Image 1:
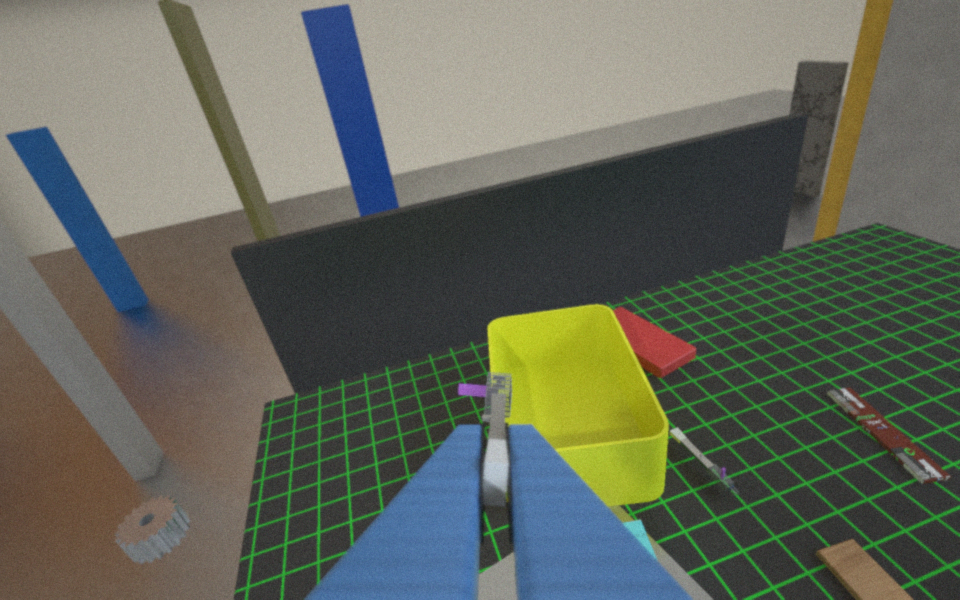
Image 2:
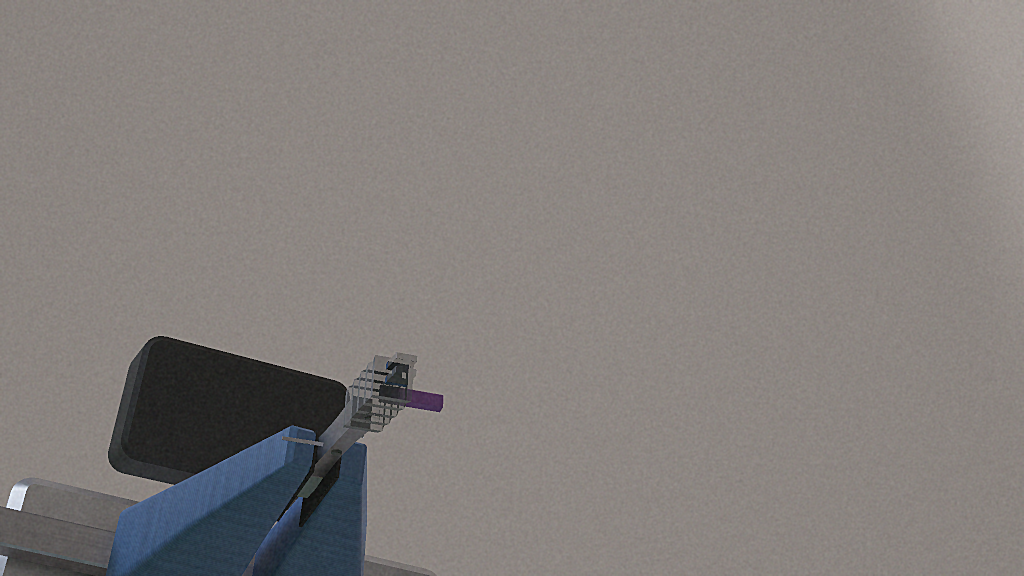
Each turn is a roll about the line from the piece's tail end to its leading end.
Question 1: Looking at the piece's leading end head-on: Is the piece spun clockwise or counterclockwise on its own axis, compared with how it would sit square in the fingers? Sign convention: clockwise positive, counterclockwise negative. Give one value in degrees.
-5.3
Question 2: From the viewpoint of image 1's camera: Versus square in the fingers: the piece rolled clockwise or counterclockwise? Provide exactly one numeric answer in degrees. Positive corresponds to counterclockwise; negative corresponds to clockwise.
-5.3
